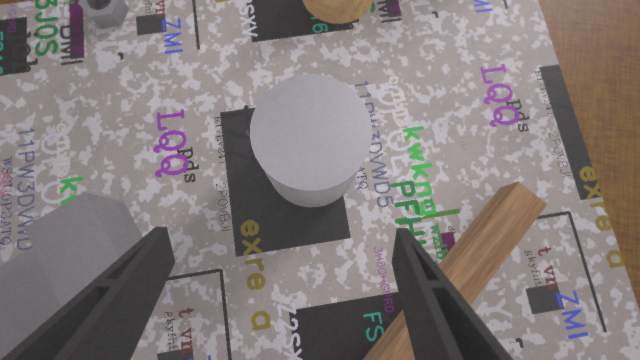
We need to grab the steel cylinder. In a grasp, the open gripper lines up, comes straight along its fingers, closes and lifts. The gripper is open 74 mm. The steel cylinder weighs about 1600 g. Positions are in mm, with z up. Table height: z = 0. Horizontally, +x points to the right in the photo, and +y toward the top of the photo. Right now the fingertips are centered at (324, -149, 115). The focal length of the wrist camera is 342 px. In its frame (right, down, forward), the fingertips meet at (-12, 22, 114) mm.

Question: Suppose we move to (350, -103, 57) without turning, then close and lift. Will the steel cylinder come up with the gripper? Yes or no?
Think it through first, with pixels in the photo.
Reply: Open fingertips: (274, 156) and (414, 157)
Their height above the table: 57 mm
Way in: a finger hits the steel cylinder at (270, 174).
Answer: No

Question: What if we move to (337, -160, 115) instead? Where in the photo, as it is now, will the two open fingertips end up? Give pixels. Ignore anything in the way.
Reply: (210, 278) and (436, 278)

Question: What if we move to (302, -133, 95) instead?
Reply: (139, 203) and (325, 205)

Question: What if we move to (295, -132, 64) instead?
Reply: (158, 209) and (310, 210)

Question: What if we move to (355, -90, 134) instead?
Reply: (262, 51) and (498, 55)
